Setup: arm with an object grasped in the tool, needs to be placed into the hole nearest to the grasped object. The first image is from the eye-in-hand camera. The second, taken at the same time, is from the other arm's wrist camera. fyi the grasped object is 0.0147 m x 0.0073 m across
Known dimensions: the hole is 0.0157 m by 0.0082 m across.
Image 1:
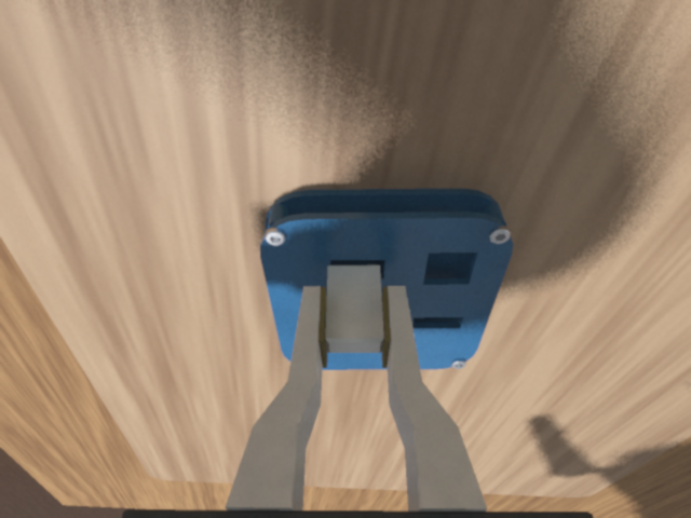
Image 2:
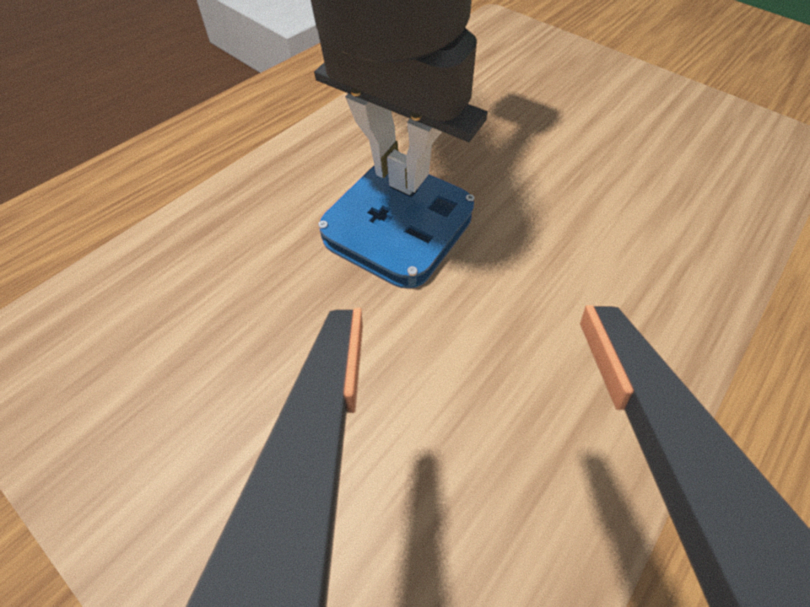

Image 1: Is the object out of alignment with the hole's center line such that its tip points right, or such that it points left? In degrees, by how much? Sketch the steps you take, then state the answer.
Tip at [353, 271]
20 mm back along its center line: [354, 332]
If it were straight, that would be at [354, 328]
The difference has a component of 0.2 px right
At about 3.83 px/mm, that's 0.2 / 3.83 = 0.1 mm
Its back end leans asin(0.1 / 20) = 0° that way
So: 0°
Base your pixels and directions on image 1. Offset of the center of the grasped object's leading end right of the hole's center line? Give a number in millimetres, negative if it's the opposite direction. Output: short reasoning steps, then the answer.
Tip at [353, 271], hole at [357, 269]
Gap along the axis ≈ 0.4 mm
Pushed straight in, it lands at [353, 269]
Its miss has a component of 3.8 px left
Scale that way ≈ 3.44 px/mm
Offset = 3.8 / 3.44 = 1.1 mm
So: -1.1
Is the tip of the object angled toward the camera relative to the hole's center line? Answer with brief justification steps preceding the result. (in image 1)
If it were straight, the object would be seen about 48° from end-on
It's seen about 54° from end-on
Its back end leans 54 - 48 = 6° away from the camera, so its tip points toward the camera
So: yes
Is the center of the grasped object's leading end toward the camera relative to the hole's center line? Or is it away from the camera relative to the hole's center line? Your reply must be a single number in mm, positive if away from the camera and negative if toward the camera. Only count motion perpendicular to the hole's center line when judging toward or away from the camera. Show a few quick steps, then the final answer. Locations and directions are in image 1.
Image 1: tip at [353, 271], hole at [357, 269]
Image 2: tip at [402, 187], hole at [404, 188]
Let g be the gap along the axis, d the offset away from image 1's camera, and s the offset to the right in image 1
s ≈ -1.1 mm
In image 1 it looks 0.3 mm out along the axis: 0.74 g + 0.67 d = 0.3
In image 2 it looks 0.7 mm out along the axis: 0.73 g - 0.58 d - 0.35 s = 0.7
Solving: g = 0.4 mm, d = 0.0 mm
So: 0.0
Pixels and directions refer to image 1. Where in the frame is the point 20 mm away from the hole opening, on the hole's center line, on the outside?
[358, 326]
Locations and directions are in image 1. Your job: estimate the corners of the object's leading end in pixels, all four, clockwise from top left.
[331, 265], [376, 265], [375, 276], [331, 276]
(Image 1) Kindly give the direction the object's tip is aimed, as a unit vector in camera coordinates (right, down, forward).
[0.00, -0.79, 0.62]
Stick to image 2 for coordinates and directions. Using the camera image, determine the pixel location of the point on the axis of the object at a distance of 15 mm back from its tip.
[402, 169]
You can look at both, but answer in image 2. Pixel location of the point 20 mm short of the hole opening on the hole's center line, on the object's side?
[405, 162]
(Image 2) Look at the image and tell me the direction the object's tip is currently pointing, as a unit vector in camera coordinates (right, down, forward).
[0.03, 0.49, 0.87]
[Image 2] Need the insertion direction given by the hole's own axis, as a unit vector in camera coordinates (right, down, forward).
[-0.02, 0.56, 0.83]
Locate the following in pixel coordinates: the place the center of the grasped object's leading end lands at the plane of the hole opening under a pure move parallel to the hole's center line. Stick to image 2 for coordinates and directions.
[402, 187]
